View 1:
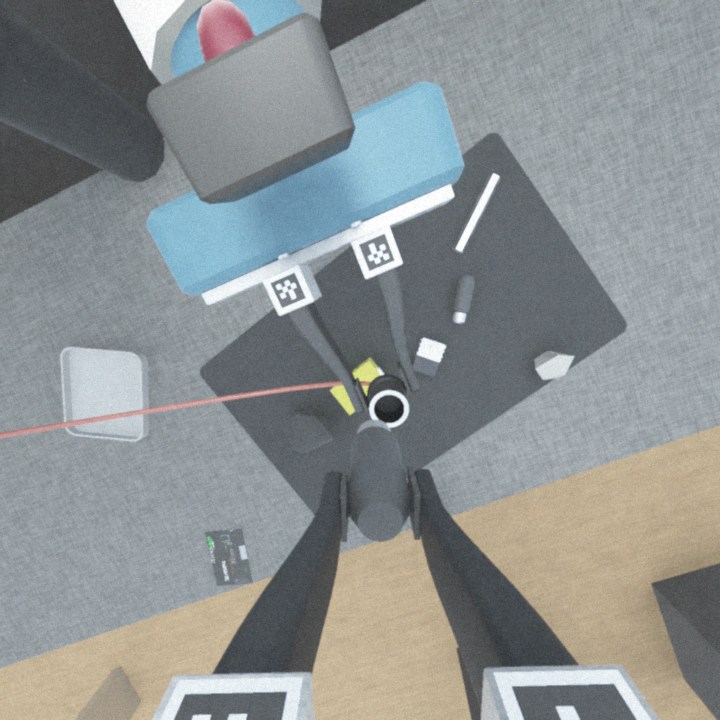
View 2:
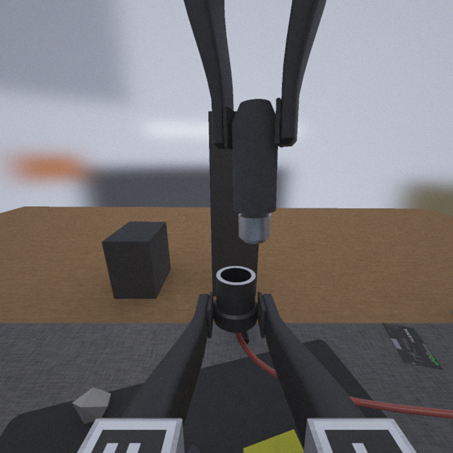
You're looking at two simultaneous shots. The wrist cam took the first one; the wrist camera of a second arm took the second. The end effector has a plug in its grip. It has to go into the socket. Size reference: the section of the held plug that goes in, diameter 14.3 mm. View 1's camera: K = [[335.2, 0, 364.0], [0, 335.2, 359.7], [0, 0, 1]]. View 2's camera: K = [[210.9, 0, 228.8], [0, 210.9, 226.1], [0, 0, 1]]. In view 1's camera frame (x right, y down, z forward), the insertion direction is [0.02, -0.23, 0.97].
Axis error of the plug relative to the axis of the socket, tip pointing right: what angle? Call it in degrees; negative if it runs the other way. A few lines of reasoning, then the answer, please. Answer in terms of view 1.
Tip at (373, 433)
50 mm back along its center line: (379, 508)
If it were straight, that would be at (374, 511)
The difference has a component of 5.0 px right
At about 3.57 px/mm, that's 5.0 / 3.57 = 1.4 mm
Its back end leans asin(1.4 / 50) = 2° that way, so its tip points left
Final answer: -2
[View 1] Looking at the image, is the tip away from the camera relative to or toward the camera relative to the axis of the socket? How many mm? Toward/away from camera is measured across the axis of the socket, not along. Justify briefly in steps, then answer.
View 1: tip at (373, 433), socket at (389, 409)
View 2: tip at (254, 240), socket at (235, 274)
Let g be the gap along the axis, d the offset away from view 1's camera, and s the offset to the right in view 1
s ≈ -7.5 mm
In view 1 it looks 9.3 mm out along the axis: 0.37 g + 0.93 d + 0.06 s = 9.3
In view 2 it looks 15.5 mm out along the axis: 0.89 g + 0.45 d + 0.13 s = 15.5
Solving: g = 16.5 mm, d = 3.9 mm
Final answer: away, 3.9 mm
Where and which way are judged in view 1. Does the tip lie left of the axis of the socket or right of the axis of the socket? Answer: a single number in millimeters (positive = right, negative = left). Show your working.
Tip at (373, 433), socket at (389, 409)
Gap along the axis ≈ 16.6 mm
Pushed straight in, it lands at (373, 417)
Its miss has a component of 15.9 px left
Scale that way ≈ 2.12 px/mm
Offset = 15.9 / 2.12 = 7.5 mm
Final answer: -7.5
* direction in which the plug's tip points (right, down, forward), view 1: [0.00, -0.21, 0.98]
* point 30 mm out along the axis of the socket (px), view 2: (236, 211)
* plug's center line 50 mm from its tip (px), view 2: (254, 119)
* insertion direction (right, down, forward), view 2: [0.00, 0.97, 0.26]
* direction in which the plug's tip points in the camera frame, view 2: [0.03, 0.96, 0.26]
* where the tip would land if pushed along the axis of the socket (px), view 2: (253, 273)
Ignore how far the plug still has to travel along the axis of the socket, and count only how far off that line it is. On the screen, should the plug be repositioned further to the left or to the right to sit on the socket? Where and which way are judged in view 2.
It should be repositioned further to the left.
